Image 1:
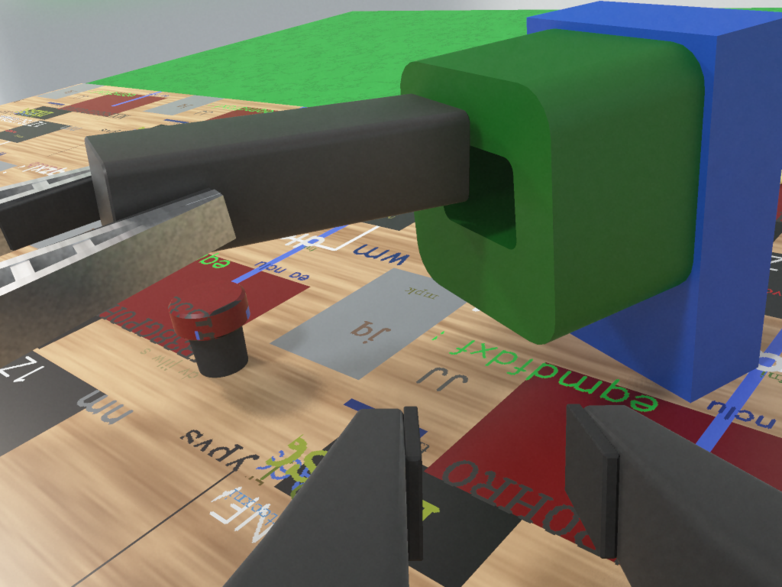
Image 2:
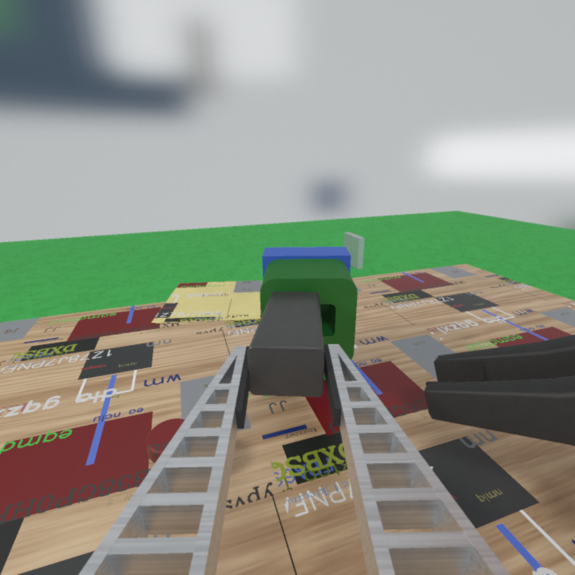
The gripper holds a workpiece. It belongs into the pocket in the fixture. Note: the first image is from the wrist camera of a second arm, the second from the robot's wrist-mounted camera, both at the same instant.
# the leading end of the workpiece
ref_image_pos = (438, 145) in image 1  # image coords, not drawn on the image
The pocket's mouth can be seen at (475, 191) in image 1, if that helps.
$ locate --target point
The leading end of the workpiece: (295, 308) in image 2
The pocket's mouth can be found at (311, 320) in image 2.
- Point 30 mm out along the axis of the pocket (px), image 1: (367, 226)
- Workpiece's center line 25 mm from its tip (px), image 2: (293, 322)
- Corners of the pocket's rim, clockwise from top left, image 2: (286, 304), (336, 304), (334, 336), (287, 336)
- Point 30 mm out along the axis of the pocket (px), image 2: (313, 344)
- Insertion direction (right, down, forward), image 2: [0.02, -0.35, 0.94]
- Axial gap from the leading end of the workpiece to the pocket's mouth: 3.1 mm
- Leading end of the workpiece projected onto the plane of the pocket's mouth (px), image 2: (295, 306)
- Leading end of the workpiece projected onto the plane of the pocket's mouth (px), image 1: (448, 142)

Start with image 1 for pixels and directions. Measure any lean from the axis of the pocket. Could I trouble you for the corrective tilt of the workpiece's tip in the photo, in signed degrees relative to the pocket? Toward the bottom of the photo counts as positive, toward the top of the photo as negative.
-6.1°

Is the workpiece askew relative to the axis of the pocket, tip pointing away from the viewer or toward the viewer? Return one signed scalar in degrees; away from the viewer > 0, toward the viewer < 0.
-0.4

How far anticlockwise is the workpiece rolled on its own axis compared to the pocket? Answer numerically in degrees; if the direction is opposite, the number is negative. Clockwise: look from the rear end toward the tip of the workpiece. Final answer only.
0.0

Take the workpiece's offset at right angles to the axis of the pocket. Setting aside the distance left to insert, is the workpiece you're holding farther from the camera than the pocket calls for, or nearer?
Farther

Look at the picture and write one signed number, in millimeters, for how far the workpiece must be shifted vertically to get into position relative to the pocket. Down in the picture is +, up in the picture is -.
+13.3 mm
